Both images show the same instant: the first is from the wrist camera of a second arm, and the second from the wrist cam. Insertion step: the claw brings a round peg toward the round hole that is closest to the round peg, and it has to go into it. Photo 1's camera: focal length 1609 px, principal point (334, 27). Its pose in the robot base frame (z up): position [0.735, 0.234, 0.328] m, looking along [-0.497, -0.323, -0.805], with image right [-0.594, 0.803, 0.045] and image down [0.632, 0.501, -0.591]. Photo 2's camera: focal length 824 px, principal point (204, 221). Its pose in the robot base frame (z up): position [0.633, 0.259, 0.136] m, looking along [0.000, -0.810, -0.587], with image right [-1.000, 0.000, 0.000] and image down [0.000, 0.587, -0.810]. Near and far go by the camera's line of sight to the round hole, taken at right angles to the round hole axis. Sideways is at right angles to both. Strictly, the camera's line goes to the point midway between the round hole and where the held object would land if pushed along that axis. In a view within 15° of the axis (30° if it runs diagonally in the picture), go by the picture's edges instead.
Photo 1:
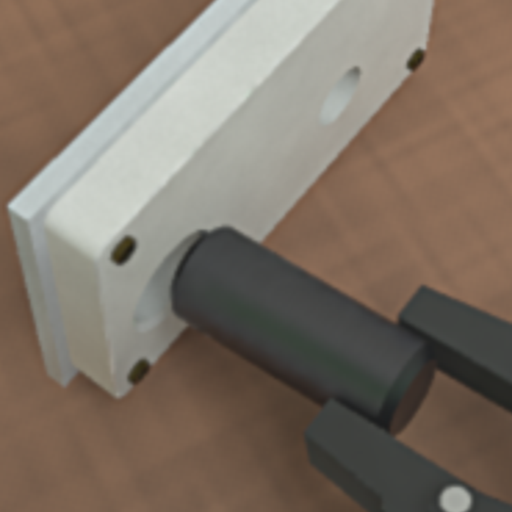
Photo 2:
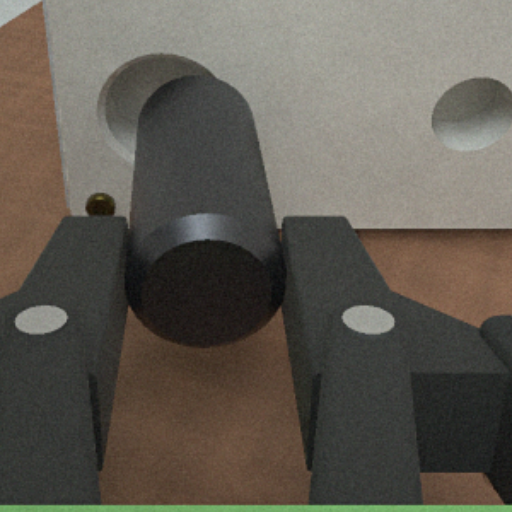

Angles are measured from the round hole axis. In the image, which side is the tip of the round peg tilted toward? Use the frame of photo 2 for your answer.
Left
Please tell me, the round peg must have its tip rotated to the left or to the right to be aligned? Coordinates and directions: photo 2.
To the right.
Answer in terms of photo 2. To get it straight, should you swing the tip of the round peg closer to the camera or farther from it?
closer
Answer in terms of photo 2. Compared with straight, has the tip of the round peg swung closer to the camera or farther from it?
farther
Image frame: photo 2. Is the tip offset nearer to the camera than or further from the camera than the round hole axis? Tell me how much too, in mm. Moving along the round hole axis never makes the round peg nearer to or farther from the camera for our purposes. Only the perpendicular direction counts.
further, 1 mm
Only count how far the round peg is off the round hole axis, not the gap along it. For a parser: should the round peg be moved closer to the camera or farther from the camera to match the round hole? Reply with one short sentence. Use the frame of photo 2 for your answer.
It should be moved closer to the camera.
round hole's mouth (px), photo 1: (172, 280)
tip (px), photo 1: (195, 266)
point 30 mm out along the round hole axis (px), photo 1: (308, 378)
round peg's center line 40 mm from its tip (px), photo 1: (383, 379)
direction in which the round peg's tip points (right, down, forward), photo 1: [-0.82, -0.42, 0.38]
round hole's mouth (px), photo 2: (163, 115)
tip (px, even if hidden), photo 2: (195, 125)
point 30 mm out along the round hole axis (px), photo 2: (154, 226)
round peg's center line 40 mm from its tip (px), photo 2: (204, 264)
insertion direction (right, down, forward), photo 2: [0.00, -0.59, 0.81]
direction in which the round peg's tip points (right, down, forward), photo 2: [-0.04, -0.51, 0.86]
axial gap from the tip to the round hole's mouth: 1 mm
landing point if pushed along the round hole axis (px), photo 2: (195, 123)
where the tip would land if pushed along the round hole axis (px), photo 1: (191, 263)
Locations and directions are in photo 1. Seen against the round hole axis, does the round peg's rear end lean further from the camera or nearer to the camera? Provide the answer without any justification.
nearer
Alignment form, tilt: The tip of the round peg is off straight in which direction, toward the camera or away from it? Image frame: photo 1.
The tip is off straight by 4.1° away from the camera.
